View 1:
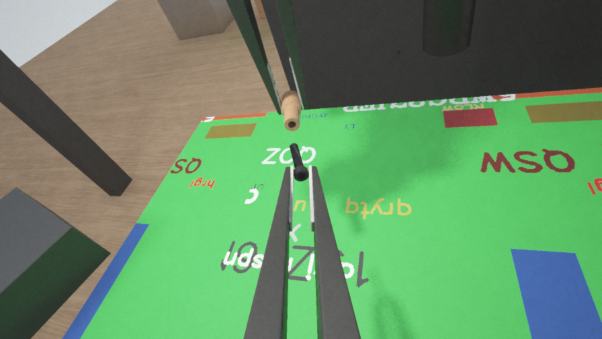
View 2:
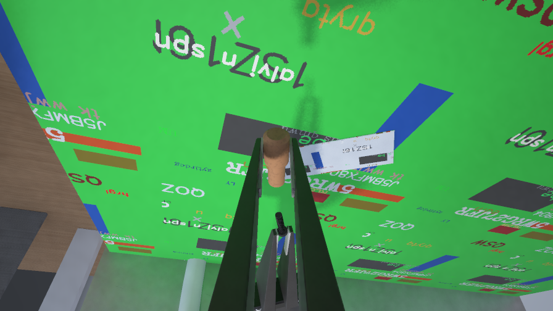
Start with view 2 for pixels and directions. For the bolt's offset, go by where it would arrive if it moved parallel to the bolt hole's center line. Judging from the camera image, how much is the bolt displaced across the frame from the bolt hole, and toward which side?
1 mm toward the right
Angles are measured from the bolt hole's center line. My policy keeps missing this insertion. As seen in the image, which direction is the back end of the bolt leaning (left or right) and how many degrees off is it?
Right, 7 degrees
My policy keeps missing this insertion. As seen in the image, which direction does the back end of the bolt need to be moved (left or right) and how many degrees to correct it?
Left, 7 degrees
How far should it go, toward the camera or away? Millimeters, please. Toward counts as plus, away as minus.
-4 mm
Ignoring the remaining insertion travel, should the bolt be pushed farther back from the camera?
Yes.
